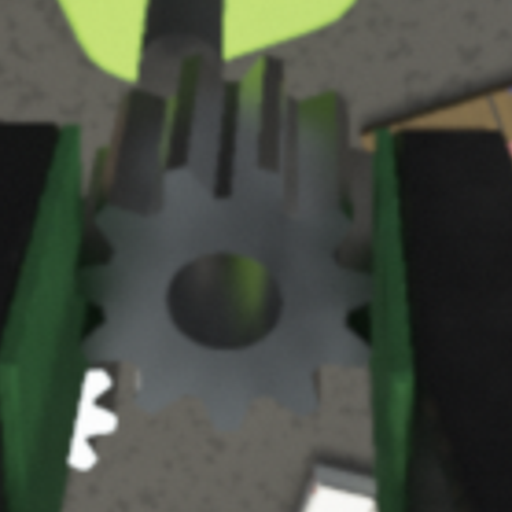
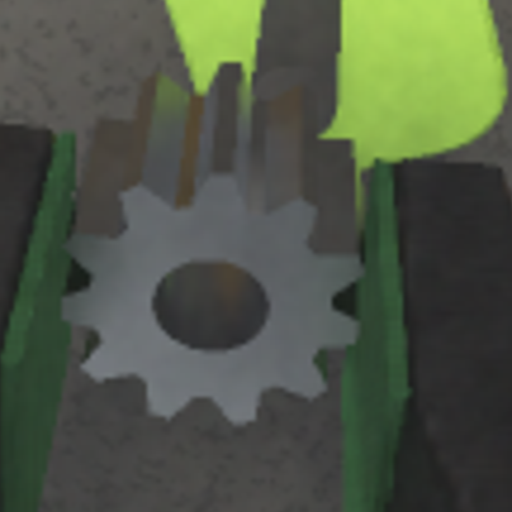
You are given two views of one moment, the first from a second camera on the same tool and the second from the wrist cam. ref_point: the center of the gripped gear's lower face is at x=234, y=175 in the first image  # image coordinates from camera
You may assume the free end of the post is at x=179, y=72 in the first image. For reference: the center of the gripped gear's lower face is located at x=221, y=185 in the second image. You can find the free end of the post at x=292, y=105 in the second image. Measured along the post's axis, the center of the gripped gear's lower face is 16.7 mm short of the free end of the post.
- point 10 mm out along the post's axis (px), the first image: x=175, y=127
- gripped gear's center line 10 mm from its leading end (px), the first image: x=229, y=243
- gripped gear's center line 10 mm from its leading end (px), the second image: x=215, y=251
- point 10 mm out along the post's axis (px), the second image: x=287, y=159
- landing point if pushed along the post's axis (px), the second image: x=236, y=92
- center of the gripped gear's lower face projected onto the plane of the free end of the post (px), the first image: x=236, y=79

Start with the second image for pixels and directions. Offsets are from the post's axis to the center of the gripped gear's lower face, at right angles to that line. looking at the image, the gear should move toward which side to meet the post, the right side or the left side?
the right side

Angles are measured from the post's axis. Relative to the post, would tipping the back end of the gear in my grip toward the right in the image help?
No

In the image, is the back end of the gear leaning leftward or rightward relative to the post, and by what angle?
Rightward, 2°

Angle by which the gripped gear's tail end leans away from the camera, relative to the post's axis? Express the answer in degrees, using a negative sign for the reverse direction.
0
